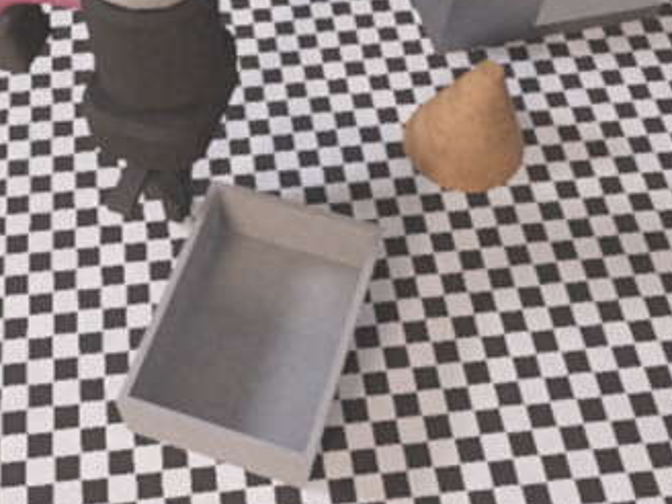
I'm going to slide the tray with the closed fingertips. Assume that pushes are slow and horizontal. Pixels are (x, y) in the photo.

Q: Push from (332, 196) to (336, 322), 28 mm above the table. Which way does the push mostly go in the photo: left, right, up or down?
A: down

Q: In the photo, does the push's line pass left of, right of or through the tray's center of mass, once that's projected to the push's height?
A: Right of it

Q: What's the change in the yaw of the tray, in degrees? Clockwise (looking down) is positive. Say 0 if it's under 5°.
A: 29
